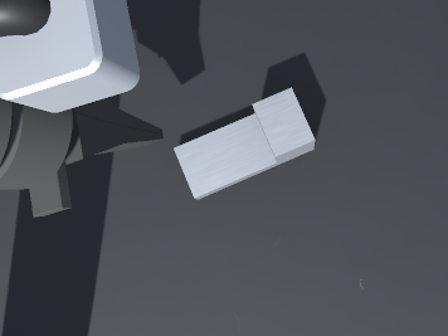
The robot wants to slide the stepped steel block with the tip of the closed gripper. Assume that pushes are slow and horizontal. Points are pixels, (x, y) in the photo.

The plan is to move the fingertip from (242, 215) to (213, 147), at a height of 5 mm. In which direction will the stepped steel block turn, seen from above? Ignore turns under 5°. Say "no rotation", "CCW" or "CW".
CW
